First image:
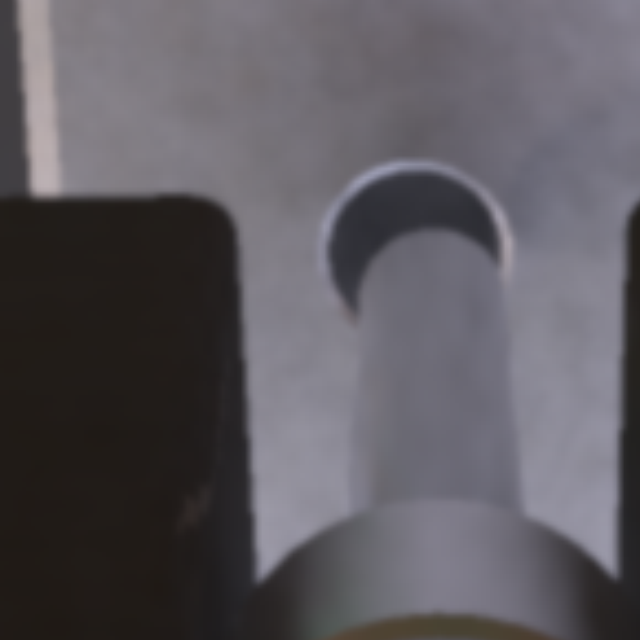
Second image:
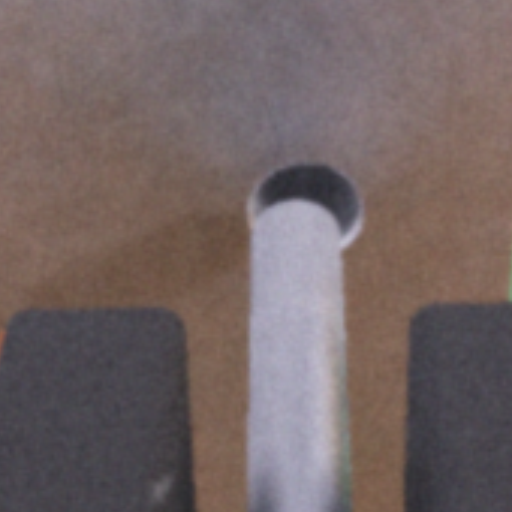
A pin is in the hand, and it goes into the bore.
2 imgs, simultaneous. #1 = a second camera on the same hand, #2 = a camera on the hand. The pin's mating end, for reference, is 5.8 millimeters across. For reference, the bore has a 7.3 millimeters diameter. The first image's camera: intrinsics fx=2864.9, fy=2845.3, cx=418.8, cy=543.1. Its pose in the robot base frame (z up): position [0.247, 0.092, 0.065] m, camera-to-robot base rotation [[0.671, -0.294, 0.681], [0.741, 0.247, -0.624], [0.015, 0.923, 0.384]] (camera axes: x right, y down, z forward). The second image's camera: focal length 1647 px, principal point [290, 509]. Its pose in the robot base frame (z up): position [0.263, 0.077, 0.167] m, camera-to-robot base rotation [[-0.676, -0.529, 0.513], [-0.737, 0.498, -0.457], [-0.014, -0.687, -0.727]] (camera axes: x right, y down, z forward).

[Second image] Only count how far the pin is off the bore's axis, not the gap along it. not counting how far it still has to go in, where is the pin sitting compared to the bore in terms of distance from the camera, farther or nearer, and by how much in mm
nearer, 0.7 mm
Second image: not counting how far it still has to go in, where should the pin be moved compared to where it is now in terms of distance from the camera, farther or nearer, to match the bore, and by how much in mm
farther, 0.7 mm
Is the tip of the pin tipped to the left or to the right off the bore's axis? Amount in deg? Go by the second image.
0 deg
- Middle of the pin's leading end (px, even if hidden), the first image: [432, 293]
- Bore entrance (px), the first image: [415, 256]
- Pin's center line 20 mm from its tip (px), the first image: [435, 470]
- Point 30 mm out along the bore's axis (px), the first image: [413, 531]
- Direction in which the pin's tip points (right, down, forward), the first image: [0.00, -0.38, 0.92]
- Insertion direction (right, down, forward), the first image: [0.00, -0.38, 0.92]
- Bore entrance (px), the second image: [305, 211]
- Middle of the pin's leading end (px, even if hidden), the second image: [295, 229]
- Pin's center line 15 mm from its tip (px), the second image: [298, 380]
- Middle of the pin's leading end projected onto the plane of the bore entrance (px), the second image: [295, 203]
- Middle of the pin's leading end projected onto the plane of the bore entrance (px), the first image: [432, 272]
